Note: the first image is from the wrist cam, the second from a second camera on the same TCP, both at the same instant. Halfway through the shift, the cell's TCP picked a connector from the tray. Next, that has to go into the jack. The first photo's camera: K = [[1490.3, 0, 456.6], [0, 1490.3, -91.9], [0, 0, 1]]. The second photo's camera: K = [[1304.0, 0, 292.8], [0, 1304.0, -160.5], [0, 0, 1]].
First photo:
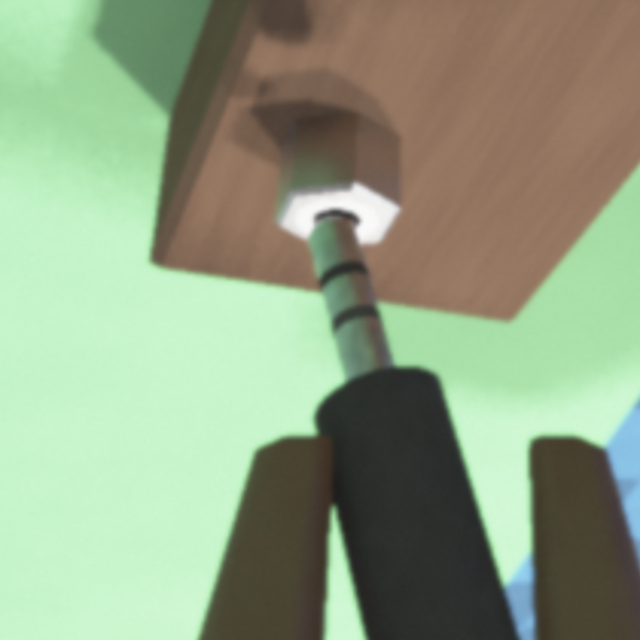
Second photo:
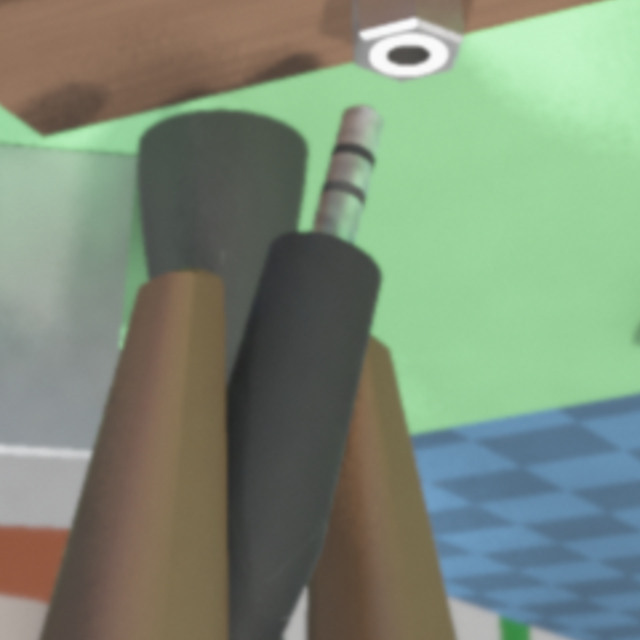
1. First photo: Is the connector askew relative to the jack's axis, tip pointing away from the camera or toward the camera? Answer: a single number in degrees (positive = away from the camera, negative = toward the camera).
6

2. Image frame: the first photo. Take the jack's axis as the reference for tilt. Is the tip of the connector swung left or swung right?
It's swung left.

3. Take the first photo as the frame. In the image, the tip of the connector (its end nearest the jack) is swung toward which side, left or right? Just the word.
left

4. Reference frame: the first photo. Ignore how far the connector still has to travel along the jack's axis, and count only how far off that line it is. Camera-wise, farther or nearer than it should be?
Nearer

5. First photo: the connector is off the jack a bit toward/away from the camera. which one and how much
toward, 5.0 mm
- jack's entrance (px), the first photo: (336, 219)
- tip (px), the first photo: (330, 226)
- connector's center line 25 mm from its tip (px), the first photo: (422, 568)
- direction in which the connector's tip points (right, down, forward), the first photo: [-0.28, -0.67, 0.69]
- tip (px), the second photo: (364, 114)
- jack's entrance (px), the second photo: (408, 55)
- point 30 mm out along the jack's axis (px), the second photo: (431, 451)
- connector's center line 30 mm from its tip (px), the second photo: (267, 483)
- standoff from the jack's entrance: 3.4 mm
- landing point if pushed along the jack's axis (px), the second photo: (363, 77)
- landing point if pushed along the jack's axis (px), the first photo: (332, 185)
